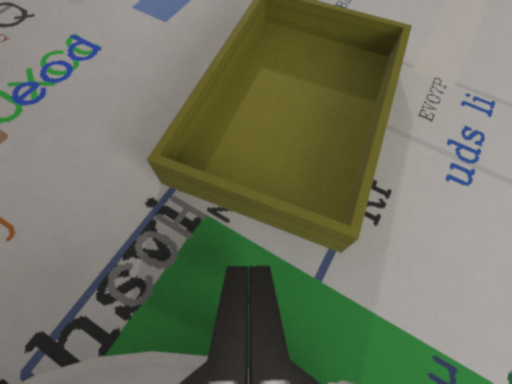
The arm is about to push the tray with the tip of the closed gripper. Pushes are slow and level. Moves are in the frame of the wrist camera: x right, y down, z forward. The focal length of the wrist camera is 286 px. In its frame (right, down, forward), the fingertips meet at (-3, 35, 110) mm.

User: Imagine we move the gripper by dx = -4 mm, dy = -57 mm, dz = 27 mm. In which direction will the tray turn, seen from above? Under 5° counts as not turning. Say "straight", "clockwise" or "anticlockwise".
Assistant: clockwise

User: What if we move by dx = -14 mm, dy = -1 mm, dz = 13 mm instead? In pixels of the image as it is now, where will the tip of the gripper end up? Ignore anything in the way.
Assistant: (216, 272)

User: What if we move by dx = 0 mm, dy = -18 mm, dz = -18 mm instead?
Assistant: (246, 244)

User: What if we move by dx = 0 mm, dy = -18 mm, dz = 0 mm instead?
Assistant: (248, 235)

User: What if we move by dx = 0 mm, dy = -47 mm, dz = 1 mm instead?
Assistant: (248, 162)
